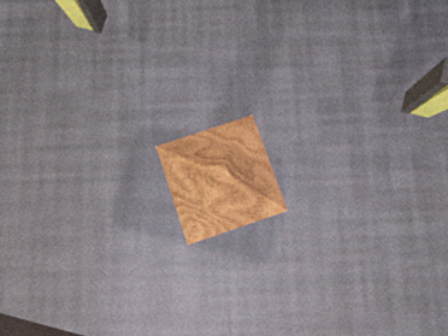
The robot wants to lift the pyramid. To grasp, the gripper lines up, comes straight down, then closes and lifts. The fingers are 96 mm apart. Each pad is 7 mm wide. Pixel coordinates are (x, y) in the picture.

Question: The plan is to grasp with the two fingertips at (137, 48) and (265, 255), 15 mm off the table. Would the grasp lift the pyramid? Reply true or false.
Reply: false
